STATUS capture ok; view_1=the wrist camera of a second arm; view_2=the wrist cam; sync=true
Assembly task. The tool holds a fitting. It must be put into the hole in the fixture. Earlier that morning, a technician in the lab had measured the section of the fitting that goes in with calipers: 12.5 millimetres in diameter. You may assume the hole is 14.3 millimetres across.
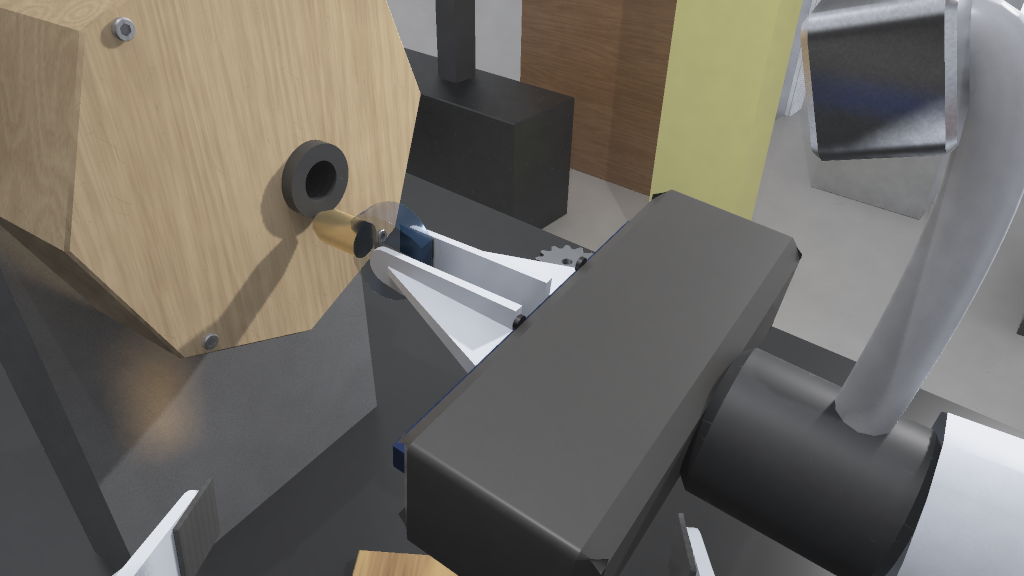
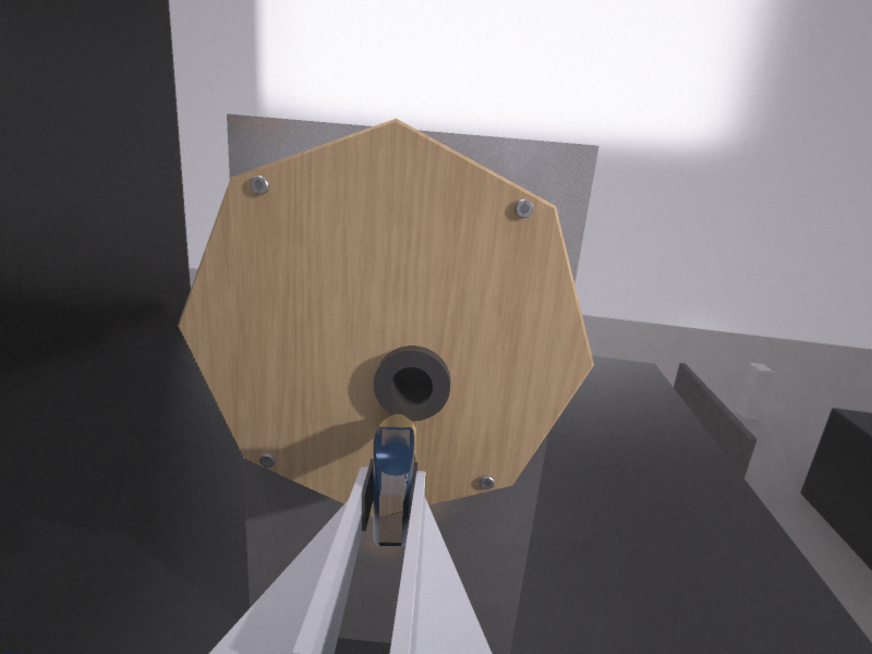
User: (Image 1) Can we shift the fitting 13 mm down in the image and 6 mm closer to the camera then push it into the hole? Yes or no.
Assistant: No. That move goes the wrong way. Swing the fitting's tail end 7° closer to the camera, pivoting on its tip. Move the fitting 13 mm up in the image and 6 mm closer to the camera. Then guide it straight in.
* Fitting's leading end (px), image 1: (319, 222)
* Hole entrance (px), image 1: (321, 181)
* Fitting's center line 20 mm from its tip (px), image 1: (366, 241)
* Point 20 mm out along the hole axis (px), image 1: (365, 197)
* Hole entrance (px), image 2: (411, 386)
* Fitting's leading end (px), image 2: (397, 423)
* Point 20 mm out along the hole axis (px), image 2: (405, 415)
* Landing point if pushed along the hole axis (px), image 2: (398, 422)
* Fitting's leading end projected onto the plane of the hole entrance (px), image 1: (318, 221)
